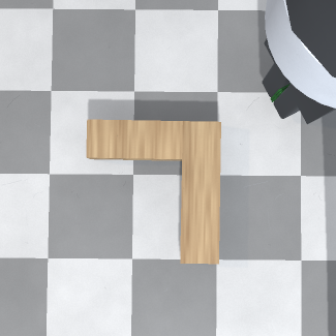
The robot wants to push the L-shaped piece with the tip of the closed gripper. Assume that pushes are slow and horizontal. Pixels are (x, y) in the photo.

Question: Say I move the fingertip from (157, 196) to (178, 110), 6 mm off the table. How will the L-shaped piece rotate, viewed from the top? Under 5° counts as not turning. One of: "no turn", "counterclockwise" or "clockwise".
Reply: clockwise
